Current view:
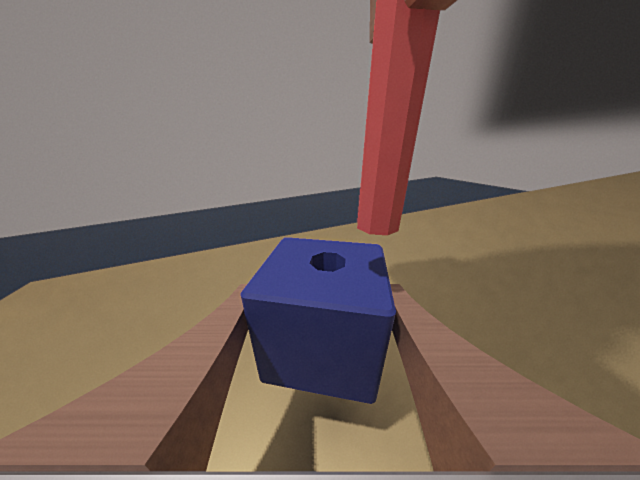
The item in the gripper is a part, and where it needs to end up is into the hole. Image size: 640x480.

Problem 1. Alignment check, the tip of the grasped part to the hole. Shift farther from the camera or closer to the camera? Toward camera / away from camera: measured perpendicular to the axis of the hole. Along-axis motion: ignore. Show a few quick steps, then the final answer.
Tip at [376, 226], hole at [327, 261]
Gap along the axis ≈ 19.0 mm
Pushed straight in, it lands at [370, 272]
Its miss has a component of 7.7 px closer to the camera
Scale that way ≈ 1.39 px/mm
Offset = 7.7 / 1.39 = 5.5 mm
Final answer: farther
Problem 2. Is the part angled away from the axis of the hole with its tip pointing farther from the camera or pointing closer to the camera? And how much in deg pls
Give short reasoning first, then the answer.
If it were straight, the part would be seen about 68° from end-on
It's seen about 67° from end-on
Its tail end leans 68 - 67 = 1° closer to the camera, so its tip points farther from the camera
Final answer: farther, 1°
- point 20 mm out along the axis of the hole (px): [328, 215]
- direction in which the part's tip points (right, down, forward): [0.00, 0.89, 0.46]
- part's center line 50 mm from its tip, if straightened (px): [403, 27]
